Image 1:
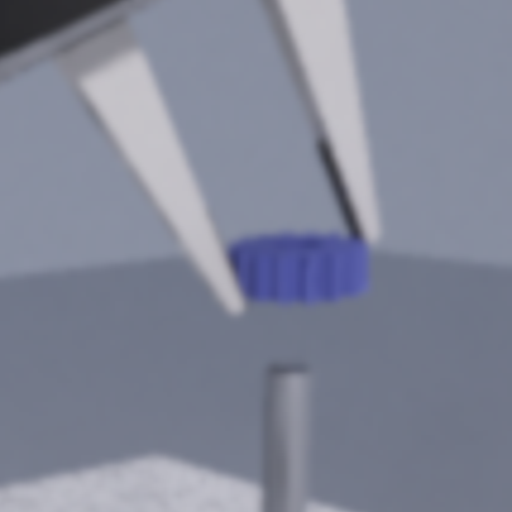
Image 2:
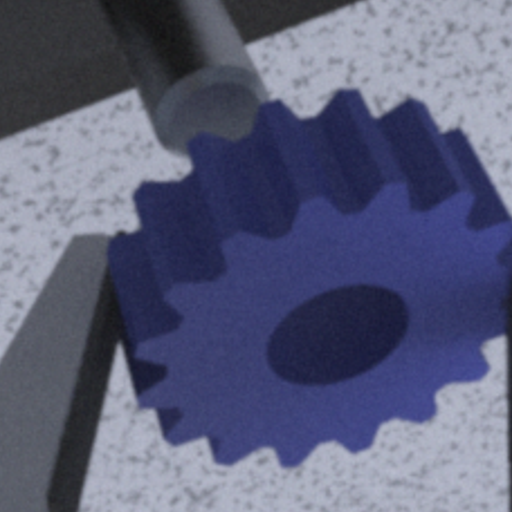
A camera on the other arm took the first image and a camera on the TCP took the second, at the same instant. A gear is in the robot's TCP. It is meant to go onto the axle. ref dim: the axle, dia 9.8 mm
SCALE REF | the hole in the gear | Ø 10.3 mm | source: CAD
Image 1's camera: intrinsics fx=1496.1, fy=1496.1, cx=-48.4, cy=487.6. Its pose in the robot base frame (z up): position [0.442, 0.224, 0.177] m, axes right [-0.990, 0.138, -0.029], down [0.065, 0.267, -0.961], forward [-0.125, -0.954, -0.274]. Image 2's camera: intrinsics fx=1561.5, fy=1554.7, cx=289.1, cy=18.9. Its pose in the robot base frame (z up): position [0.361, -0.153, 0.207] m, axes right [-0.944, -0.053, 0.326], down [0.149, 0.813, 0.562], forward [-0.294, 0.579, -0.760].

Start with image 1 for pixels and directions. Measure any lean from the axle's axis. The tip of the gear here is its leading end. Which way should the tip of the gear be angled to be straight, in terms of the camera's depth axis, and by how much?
Toward the camera, 3.7°

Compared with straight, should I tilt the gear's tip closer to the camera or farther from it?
Closer to the camera.

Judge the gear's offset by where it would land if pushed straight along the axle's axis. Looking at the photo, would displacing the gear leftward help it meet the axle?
Yes

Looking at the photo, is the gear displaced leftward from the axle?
No

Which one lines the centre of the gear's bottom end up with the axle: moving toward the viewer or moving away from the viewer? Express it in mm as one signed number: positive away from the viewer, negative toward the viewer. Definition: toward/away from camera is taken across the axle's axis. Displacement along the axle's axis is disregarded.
-1.5
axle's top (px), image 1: (289, 364)
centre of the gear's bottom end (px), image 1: (297, 289)
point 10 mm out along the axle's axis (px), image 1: (290, 317)
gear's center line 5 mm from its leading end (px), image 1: (297, 265)
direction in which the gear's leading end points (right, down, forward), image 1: [0.06, 0.94, 0.33]
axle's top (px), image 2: (215, 121)
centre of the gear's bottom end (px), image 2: (298, 238)
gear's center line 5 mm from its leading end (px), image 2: (319, 288)
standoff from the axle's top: 15.6 mm
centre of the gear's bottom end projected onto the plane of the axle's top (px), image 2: (234, 108)
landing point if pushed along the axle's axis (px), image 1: (294, 363)

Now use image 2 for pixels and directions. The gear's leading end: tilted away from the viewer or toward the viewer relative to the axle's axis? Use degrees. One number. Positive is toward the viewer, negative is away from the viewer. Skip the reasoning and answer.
+2.1

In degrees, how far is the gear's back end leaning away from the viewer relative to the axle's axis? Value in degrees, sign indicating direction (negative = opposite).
+2.1
